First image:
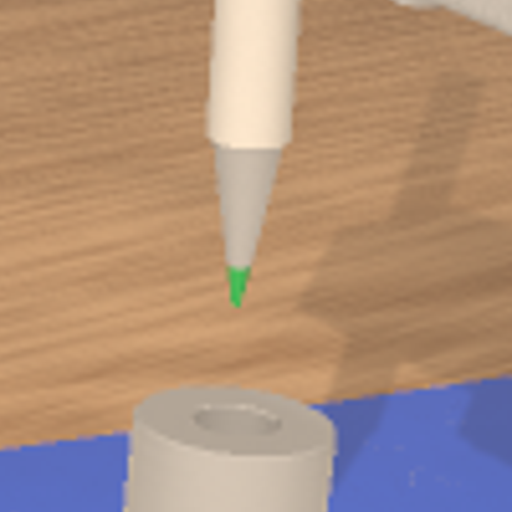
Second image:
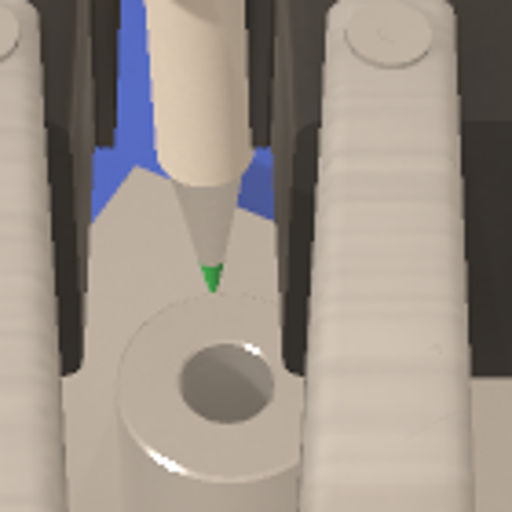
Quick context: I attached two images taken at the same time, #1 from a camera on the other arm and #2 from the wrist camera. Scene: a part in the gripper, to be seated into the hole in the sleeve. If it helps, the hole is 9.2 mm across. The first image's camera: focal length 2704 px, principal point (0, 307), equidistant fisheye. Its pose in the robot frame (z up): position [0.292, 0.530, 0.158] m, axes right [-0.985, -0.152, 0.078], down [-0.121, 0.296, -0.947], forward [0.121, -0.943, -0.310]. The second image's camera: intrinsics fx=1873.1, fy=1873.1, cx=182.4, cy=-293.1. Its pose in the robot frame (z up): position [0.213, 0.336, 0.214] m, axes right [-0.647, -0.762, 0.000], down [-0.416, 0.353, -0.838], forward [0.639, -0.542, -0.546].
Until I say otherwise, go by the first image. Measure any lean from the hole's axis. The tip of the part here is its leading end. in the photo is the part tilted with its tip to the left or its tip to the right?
right

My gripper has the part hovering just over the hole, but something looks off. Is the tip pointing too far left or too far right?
Too far right.

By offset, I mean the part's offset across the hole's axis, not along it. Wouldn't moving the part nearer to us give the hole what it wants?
No

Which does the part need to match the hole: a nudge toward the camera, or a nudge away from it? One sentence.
It needs a nudge away from the camera.

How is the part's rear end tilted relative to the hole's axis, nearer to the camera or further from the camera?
Nearer
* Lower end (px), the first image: (236, 305)
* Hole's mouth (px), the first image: (235, 419)
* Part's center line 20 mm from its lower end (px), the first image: (249, 123)
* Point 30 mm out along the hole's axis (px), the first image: (265, 149)
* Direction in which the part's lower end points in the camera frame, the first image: [-0.04, 0.94, 0.34]
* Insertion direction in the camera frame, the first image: [-0.08, 0.95, 0.31]
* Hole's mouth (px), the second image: (227, 380)
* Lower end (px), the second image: (213, 288)
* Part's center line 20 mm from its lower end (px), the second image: (204, 137)
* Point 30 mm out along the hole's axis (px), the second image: (231, 165)
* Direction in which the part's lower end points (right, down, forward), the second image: [0.05, 0.84, 0.54]
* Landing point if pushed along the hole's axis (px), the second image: (211, 377)
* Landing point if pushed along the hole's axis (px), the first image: (223, 421)

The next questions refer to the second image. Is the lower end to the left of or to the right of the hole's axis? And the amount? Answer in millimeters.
1.5 mm left

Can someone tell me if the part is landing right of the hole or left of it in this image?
It's landing left of it.
